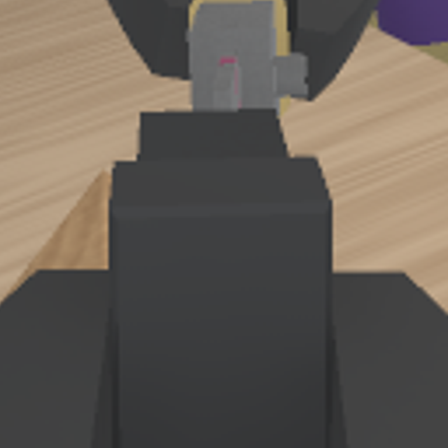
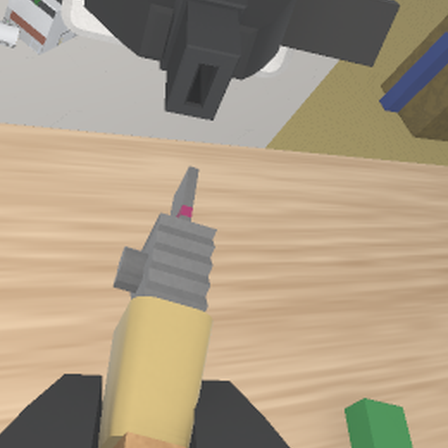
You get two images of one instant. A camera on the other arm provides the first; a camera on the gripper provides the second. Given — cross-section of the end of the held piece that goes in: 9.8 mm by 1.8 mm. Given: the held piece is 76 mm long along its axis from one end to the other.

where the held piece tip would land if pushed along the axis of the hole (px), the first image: (237, 236)
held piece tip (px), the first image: (223, 134)

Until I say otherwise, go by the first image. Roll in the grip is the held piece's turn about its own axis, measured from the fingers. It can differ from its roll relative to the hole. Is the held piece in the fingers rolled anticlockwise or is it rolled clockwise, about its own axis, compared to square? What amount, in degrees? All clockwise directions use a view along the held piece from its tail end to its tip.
clockwise, 14 degrees
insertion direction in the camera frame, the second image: [0.05, -0.77, 0.63]
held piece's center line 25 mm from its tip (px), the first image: (238, 65)
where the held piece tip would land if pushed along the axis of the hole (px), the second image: (187, 89)
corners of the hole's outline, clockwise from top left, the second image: (201, 65), (215, 68), (200, 105), (186, 103)
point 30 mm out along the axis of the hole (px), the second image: (200, 201)
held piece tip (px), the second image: (186, 182)
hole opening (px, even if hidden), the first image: (209, 220)

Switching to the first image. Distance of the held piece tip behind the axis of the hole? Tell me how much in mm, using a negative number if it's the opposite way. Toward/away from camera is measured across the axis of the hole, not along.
1.7

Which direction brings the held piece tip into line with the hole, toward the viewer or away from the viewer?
toward
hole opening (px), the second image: (200, 86)

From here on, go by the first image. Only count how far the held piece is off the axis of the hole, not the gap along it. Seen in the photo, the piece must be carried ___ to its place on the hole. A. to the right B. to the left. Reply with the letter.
B

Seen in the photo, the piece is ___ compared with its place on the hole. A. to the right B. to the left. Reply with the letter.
A
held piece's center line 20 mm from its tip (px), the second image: (169, 275)
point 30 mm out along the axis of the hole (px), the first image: (199, 105)

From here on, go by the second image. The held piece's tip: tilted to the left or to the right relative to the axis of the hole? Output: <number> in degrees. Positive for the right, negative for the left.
7
